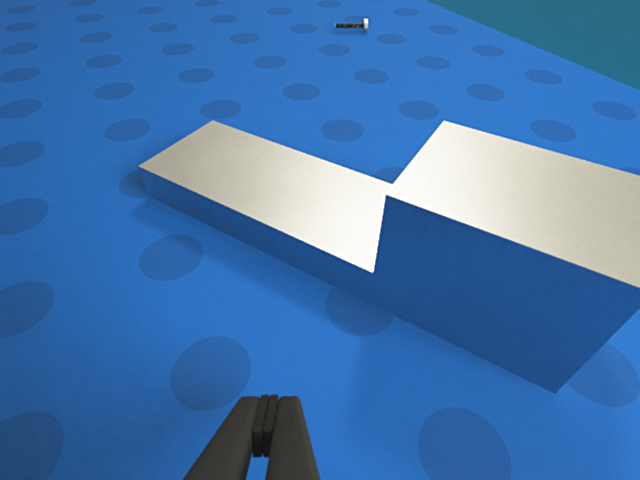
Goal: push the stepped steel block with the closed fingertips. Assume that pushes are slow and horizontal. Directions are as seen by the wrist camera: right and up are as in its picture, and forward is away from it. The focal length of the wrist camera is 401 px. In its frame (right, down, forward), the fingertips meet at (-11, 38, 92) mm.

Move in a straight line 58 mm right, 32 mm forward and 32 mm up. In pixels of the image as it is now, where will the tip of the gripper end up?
(470, 261)

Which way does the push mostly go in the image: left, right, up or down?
right

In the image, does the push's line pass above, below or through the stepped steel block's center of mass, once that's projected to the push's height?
Below it

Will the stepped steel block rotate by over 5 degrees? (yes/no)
yes

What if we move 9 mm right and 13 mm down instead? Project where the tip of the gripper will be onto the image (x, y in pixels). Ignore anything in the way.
(307, 460)
